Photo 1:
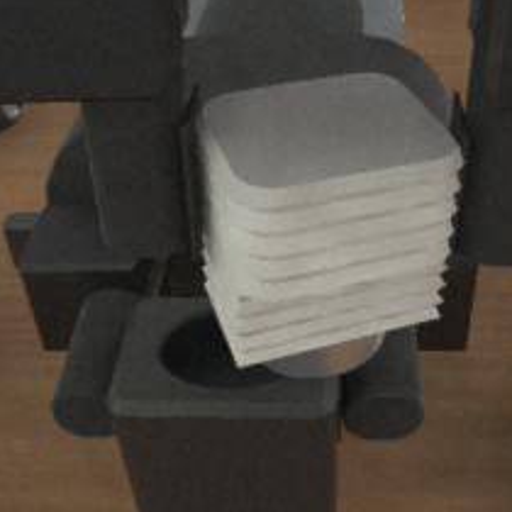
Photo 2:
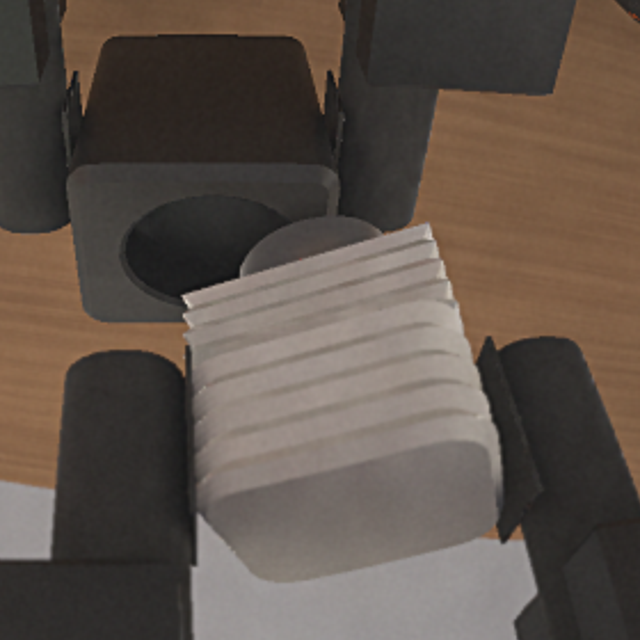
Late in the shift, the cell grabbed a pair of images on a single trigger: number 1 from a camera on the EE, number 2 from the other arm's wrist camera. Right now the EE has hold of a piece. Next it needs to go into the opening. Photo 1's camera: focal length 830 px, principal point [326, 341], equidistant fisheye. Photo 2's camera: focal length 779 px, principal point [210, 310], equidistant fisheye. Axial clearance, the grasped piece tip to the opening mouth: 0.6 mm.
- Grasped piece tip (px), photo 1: [319, 342]
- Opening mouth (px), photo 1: [234, 344]
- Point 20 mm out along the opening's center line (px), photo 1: [222, 235]
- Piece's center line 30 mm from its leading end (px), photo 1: [324, 173]
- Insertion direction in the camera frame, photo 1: [0.01, 0.75, 0.66]
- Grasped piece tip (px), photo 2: [313, 260]
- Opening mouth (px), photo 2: [212, 256]
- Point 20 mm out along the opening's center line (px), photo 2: [215, 373]
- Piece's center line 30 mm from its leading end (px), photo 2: [350, 459]
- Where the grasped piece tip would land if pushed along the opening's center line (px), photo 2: [313, 256]
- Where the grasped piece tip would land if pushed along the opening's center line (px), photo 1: [319, 345]
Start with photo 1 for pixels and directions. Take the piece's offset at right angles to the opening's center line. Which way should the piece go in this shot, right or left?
It should go left.
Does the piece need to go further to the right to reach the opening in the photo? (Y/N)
N
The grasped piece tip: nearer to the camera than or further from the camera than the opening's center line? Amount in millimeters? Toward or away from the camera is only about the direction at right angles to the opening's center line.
Nearer, 1 mm
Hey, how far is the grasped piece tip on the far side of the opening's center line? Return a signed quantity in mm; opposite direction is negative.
-1
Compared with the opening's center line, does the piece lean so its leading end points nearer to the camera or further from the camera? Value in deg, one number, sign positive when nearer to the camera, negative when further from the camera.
-4
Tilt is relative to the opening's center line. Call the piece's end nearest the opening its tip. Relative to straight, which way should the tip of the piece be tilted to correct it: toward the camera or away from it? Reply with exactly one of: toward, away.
toward
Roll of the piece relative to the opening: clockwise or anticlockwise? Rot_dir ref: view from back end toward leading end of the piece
Anticlockwise
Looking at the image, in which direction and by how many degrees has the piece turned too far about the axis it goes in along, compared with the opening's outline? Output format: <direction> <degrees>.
counterclockwise 21
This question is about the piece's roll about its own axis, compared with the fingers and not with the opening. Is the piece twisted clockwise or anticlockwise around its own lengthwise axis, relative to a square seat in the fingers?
Anticlockwise
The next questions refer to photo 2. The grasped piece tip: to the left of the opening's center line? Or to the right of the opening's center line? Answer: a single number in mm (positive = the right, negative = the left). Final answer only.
13
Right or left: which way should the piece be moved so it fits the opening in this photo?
left
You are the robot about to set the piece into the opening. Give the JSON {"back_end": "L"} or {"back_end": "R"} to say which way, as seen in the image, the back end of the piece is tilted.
{"back_end": "R"}
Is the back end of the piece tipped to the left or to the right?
right
